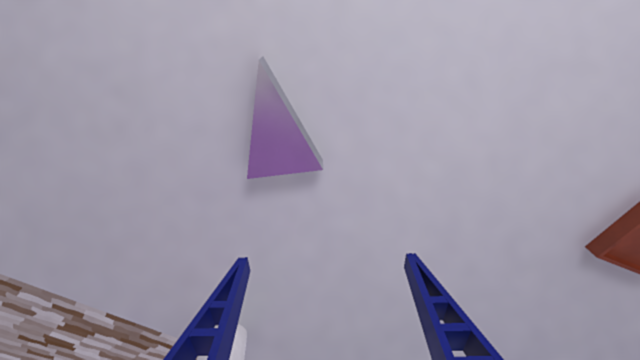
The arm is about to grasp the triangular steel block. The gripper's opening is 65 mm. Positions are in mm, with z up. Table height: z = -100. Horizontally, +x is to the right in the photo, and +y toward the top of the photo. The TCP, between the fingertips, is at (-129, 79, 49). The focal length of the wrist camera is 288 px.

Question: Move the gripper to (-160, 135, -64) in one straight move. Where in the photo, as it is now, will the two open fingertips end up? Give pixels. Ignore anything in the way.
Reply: (228, 72) and (327, 68)

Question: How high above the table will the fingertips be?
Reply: 36 mm

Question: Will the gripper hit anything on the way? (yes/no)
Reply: no
